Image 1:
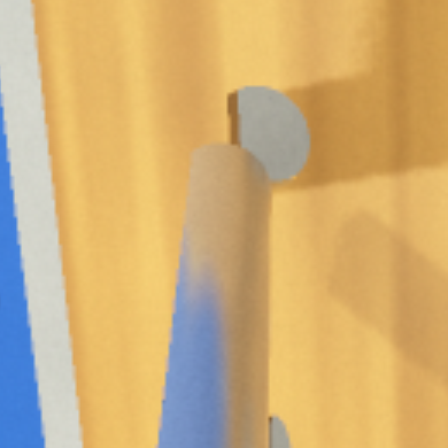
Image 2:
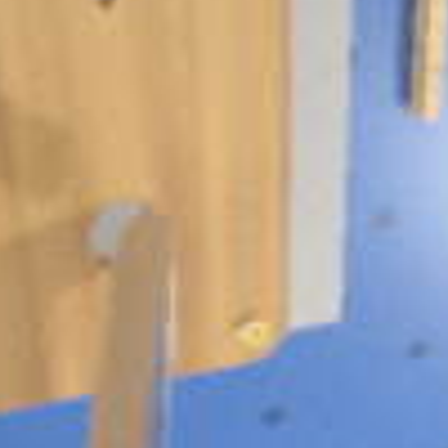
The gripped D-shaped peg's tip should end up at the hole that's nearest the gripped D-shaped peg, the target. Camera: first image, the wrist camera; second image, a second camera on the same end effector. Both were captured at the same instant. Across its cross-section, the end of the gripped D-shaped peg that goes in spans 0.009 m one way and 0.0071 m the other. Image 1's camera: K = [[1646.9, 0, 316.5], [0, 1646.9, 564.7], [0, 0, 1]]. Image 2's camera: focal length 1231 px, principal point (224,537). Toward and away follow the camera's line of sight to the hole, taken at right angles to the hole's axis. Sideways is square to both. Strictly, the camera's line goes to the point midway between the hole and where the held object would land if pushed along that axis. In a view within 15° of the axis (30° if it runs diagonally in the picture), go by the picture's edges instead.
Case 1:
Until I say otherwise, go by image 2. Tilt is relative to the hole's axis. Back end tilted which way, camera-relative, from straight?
Toward the camera.
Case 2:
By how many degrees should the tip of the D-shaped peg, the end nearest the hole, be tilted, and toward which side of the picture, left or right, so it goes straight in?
12° to the left
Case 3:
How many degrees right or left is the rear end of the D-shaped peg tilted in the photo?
12° left.
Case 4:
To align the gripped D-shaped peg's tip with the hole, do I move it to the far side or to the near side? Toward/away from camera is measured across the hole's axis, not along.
far side
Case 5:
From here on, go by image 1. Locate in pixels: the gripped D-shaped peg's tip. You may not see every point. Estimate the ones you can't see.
(221,190)
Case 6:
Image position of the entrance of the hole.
(259,138)
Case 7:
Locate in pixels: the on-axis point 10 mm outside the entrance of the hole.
(227,166)
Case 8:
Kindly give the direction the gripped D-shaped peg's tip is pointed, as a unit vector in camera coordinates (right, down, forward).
[-0.02, -0.58, 0.82]
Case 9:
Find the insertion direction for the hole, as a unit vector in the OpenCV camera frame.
[0.25, -0.46, 0.85]
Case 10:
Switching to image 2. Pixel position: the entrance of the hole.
(128,236)
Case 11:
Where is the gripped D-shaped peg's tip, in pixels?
(152,249)
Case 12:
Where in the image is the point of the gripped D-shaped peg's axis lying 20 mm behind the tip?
(147,321)
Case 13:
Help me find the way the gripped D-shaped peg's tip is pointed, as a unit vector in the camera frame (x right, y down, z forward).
[-0.02, -0.58, 0.82]
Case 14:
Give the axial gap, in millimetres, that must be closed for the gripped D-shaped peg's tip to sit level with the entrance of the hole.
8.6 mm
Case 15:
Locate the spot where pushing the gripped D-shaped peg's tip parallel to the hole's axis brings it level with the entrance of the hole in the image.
(135,216)
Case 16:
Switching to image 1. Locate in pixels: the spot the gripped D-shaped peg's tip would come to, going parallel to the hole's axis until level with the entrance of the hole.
(249,165)
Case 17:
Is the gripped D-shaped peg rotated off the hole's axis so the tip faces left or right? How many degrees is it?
16 degrees left
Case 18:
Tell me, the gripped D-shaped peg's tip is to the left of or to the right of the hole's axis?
left
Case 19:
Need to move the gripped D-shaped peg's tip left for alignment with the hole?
no
